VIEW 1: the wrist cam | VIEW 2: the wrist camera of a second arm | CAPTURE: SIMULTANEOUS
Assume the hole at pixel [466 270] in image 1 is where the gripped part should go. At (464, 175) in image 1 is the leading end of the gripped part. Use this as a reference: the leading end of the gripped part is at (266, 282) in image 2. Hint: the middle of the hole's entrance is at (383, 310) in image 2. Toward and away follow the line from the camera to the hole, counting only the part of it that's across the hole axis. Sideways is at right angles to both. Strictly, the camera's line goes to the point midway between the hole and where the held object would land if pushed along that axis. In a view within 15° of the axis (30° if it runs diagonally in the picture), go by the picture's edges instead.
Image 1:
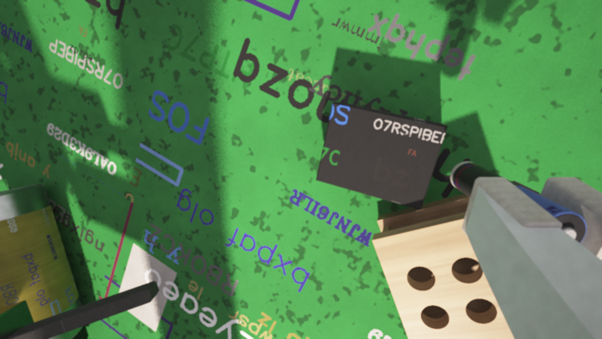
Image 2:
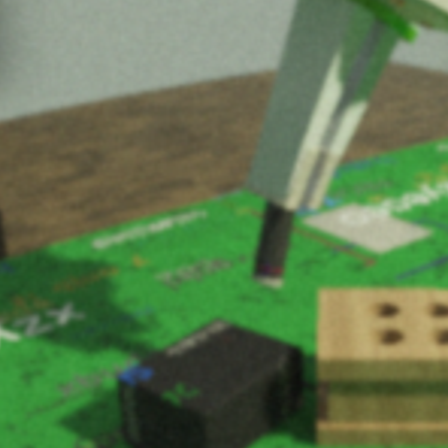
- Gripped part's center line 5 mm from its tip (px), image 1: (471, 179)
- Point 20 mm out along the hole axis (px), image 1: (477, 300)
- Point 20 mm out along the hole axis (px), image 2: (385, 252)
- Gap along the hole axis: 5 mm
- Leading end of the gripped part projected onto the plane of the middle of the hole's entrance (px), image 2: (266, 296)
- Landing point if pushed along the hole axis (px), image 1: (462, 172)
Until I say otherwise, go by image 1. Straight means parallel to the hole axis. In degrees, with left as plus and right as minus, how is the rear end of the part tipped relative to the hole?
-14°
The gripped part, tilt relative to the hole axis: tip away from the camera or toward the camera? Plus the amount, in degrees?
13° toward
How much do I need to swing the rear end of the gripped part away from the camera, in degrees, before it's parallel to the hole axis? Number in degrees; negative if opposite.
-13
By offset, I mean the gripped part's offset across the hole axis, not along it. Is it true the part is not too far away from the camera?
Yes
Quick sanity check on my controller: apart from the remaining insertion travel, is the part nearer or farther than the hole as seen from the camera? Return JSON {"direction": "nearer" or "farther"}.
{"direction": "nearer"}
